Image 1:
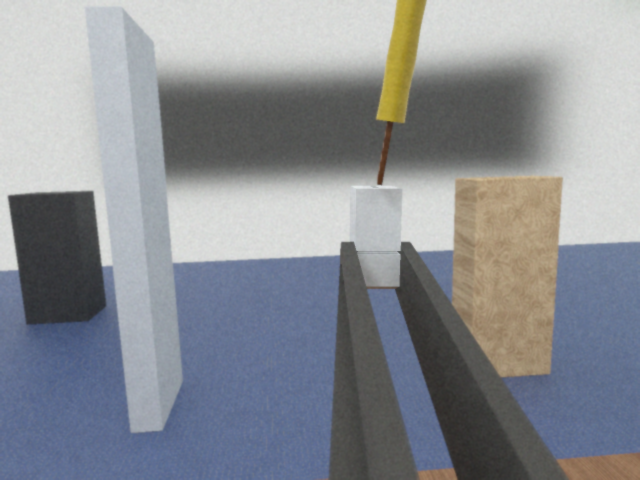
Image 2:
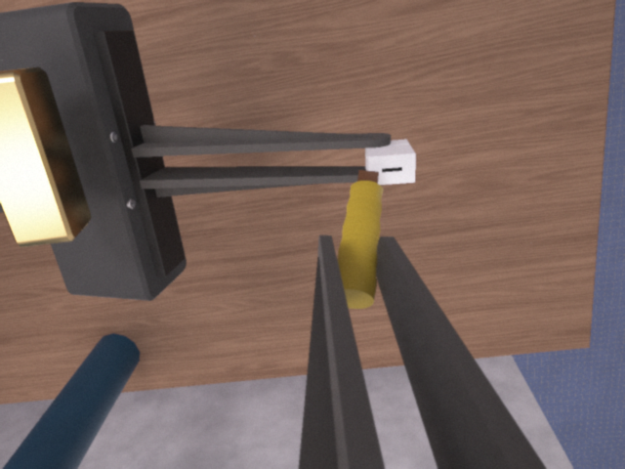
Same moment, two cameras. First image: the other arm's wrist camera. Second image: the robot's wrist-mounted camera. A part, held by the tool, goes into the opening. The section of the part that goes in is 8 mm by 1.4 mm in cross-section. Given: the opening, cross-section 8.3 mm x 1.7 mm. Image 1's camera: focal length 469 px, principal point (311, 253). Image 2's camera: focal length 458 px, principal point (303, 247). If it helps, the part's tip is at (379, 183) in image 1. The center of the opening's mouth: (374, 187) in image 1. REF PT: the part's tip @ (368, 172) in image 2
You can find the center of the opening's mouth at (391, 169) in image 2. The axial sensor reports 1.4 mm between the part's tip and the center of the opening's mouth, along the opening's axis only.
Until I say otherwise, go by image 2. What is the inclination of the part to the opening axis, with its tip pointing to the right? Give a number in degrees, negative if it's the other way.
9
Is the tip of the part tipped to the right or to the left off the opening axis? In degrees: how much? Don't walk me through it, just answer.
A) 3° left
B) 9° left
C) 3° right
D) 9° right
D
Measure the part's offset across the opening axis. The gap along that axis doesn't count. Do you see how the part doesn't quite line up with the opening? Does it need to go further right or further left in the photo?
It needs to go further right.
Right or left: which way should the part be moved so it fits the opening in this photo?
right
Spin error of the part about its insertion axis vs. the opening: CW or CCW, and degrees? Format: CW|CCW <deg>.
CW 7
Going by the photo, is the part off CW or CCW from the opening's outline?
It's off 7° CW.
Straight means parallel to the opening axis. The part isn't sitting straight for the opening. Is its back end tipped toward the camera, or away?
Away
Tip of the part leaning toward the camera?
Yes
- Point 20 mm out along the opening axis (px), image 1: (376, 112)
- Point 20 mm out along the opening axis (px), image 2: (397, 184)
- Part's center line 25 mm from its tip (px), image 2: (365, 200)
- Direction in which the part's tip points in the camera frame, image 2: [0.17, -0.55, 0.82]
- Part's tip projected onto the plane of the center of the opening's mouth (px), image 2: (368, 171)
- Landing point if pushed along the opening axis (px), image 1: (379, 188)
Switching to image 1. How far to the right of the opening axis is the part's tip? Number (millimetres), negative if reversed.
1.2
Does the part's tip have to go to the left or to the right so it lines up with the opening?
Left
